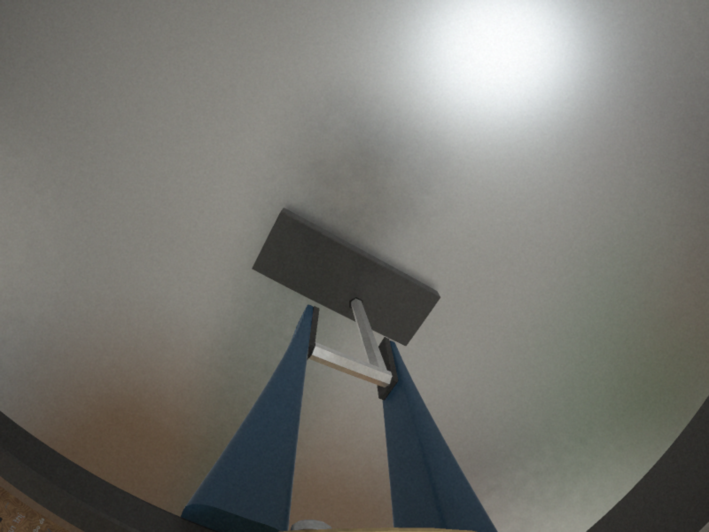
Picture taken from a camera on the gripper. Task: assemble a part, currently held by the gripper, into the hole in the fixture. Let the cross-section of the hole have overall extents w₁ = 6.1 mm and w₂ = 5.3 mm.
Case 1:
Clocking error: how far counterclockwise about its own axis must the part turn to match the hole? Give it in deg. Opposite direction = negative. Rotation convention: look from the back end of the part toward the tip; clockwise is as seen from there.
-3
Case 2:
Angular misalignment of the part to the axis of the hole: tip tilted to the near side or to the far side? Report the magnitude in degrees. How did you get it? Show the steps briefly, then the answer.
Tip at (356, 303)
50 mm back along its center line: (372, 351)
If it were straight, that would be at (360, 361)
The difference has a component of 8.9 px to the near side
At about 2.28 px/mm, that's 8.9 / 2.28 = 3.9 mm
Its back end leans asin(3.9 / 50) = 4° that way, so its tip points to the far side
Answer: far side, 4°
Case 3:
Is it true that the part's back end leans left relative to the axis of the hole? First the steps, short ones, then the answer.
Tip at (356, 303)
50 mm back along its center line: (372, 351)
If it were straight, that would be at (360, 361)
The difference has a component of 12.0 px right
At about 2.77 px/mm, that's 12.0 / 2.77 = 4.3 mm
Its back end leans asin(4.3 / 50) = 5° that way, so its tip points left
Answer: no
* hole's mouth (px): (355, 303)
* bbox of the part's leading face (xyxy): [351, 298, 361, 308]
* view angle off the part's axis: 21°
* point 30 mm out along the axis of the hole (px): (358, 334)
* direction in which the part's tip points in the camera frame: [-0.11, -0.24, 0.97]
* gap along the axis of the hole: 1.4 mm
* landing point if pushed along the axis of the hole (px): (356, 302)
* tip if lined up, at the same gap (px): (356, 305)
